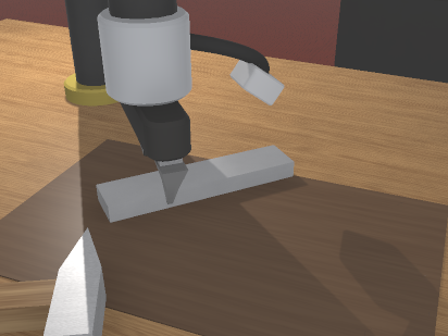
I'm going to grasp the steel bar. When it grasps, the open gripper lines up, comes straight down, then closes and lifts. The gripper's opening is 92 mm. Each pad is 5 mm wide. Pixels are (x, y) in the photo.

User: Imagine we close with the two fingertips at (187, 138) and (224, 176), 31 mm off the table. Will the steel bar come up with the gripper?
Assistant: No.
